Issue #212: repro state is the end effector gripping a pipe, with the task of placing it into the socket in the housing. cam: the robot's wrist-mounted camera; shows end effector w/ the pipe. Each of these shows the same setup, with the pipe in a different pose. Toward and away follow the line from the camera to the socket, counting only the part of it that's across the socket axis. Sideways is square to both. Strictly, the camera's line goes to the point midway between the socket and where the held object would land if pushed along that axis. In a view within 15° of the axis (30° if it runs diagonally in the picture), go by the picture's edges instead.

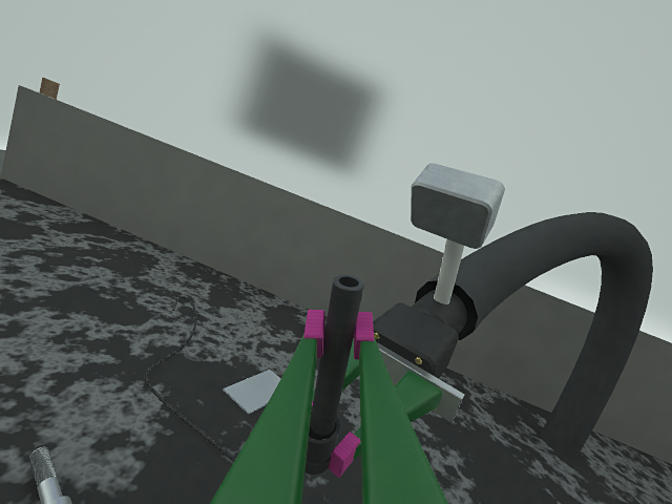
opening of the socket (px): (318, 423)

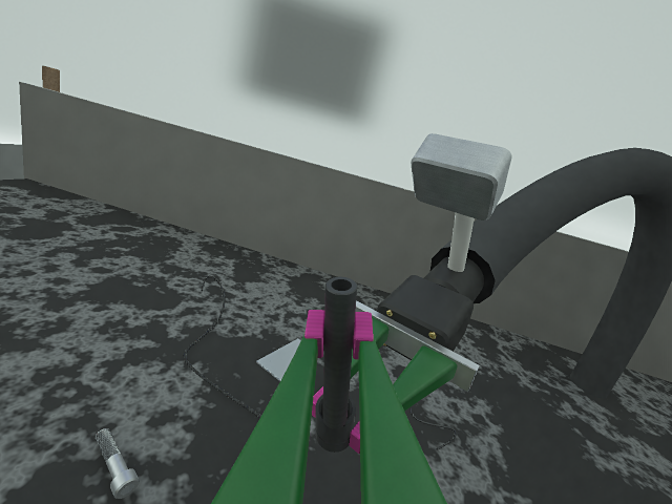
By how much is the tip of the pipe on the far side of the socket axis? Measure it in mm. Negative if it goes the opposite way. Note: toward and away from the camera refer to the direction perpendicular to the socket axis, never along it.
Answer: -6
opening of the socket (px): (335, 408)

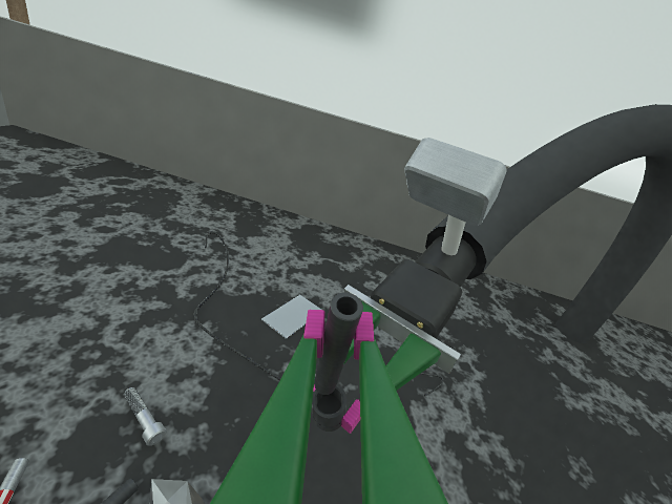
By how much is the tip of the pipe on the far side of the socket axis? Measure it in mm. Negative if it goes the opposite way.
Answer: 1
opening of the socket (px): (329, 399)

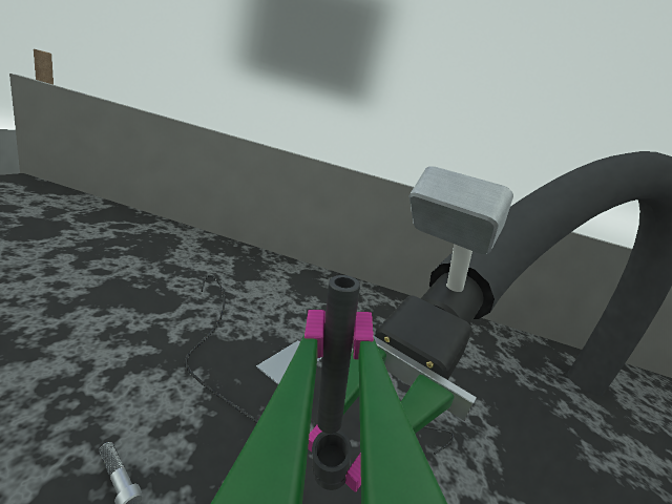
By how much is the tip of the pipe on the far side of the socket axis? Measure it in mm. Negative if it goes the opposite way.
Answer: 3
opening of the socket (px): (331, 449)

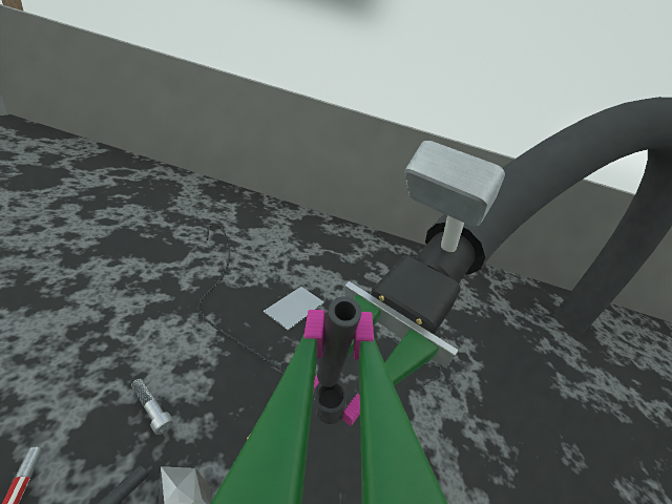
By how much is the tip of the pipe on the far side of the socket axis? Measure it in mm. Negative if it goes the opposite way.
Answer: 1
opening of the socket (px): (330, 394)

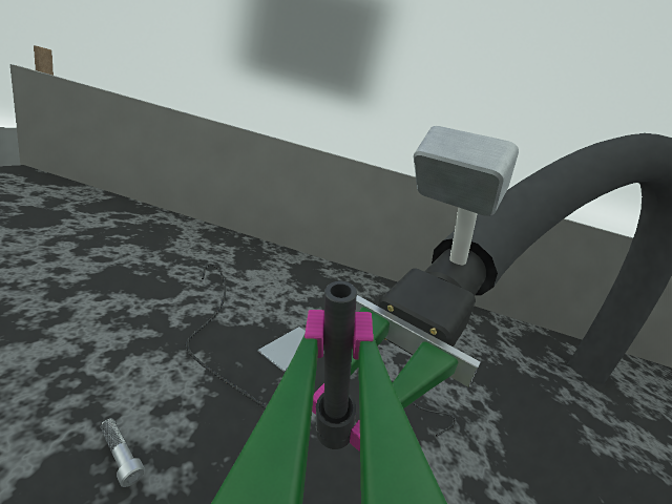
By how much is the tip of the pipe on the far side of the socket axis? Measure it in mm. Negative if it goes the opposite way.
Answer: 0
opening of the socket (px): (335, 407)

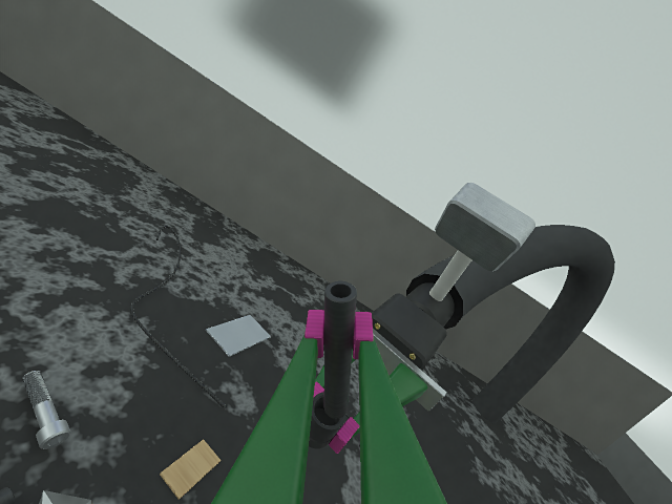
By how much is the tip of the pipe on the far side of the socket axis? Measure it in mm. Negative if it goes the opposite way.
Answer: -4
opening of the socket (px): (328, 410)

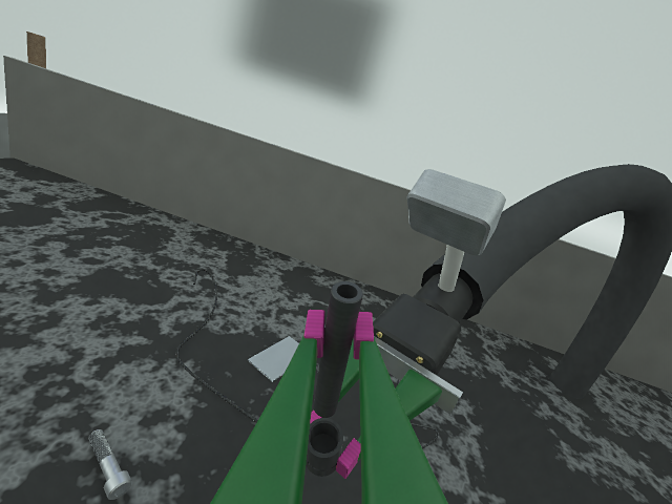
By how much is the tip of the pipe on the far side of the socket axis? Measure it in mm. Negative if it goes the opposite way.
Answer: 5
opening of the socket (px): (324, 436)
